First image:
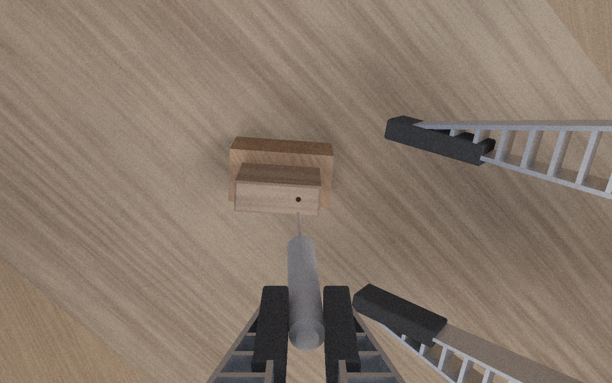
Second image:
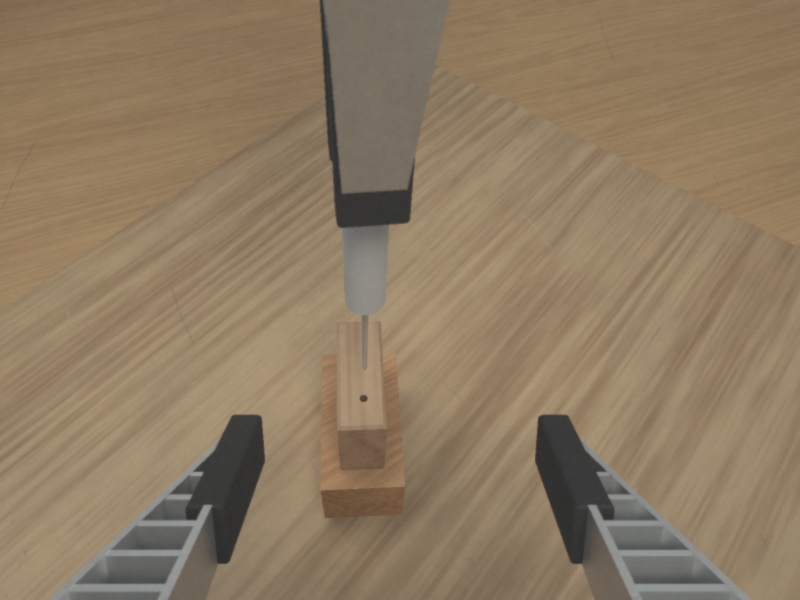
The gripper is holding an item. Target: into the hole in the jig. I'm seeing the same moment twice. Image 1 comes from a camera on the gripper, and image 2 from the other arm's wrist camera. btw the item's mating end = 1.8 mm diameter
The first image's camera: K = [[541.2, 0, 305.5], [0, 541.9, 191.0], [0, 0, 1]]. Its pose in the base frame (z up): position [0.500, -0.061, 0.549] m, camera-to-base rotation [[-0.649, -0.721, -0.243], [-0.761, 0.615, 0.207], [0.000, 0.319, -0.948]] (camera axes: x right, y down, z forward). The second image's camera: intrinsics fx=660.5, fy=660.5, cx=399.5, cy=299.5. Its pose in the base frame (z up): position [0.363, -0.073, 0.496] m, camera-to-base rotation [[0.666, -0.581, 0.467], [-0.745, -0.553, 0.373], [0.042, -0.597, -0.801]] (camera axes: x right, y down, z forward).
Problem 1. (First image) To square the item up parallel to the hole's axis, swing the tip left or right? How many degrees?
2.4° right
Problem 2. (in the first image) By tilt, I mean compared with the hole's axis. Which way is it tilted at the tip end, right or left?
left
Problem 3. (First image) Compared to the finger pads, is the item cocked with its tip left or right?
left
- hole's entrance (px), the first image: [298, 199]
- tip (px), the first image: [297, 211]
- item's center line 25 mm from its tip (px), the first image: [299, 233]
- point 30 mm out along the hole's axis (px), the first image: [297, 222]
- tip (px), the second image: [364, 370]
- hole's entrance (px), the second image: [363, 398]
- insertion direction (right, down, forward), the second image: [-0.04, 0.60, 0.80]
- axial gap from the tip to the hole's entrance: 18 mm
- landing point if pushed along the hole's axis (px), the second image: [364, 398]
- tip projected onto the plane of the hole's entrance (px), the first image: [298, 198]
